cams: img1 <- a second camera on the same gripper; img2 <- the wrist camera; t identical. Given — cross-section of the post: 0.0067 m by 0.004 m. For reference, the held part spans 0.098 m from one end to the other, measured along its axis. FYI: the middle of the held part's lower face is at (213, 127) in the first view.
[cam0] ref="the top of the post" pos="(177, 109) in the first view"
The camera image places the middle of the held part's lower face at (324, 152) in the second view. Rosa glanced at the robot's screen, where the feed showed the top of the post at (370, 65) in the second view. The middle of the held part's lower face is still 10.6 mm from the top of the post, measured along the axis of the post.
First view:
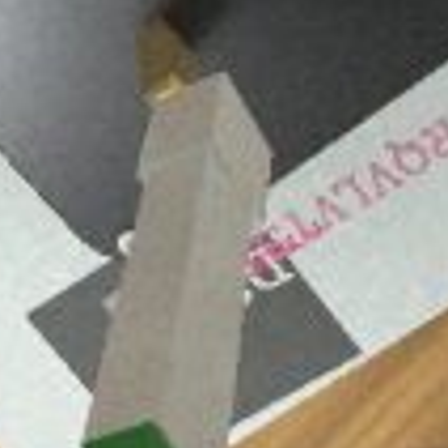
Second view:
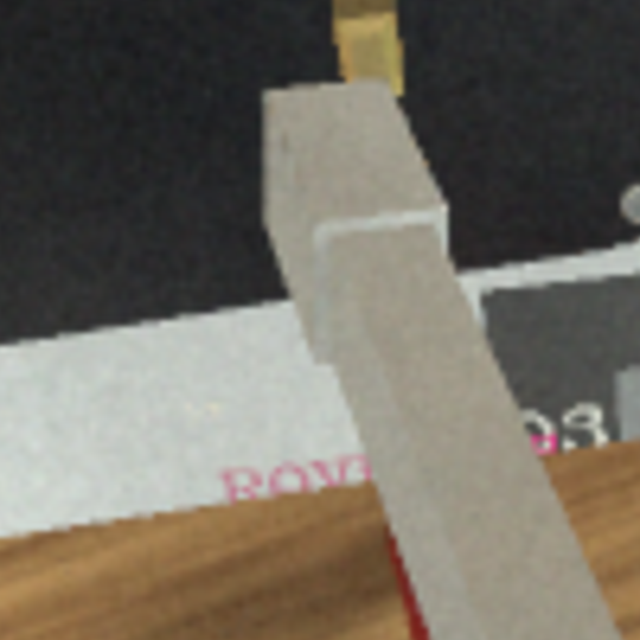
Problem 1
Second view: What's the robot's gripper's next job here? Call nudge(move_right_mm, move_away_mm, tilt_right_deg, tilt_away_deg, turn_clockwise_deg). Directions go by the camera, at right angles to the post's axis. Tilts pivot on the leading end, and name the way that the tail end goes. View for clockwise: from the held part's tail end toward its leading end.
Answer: nudge(3.6, -0.1, -11, -1, -10)
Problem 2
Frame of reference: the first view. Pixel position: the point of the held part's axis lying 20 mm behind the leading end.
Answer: (195, 224)
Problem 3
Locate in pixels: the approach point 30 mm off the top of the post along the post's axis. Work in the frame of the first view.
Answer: (199, 227)
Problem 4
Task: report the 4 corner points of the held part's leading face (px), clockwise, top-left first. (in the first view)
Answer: (152, 100), (224, 68), (274, 155), (201, 183)
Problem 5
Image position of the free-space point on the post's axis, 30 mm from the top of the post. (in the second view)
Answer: (395, 324)
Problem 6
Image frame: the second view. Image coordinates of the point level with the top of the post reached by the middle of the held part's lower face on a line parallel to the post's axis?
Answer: (319, 69)
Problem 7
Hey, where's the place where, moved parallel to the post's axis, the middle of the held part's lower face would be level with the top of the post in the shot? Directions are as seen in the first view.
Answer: (204, 91)
